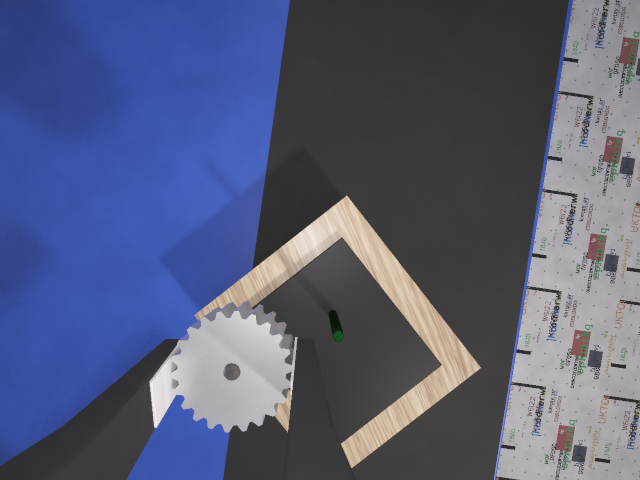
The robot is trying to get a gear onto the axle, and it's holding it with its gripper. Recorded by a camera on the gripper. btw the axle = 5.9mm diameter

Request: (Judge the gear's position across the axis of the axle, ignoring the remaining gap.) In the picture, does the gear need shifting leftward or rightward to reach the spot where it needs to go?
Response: It needs shifting rightward.
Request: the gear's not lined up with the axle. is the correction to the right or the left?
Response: to the right
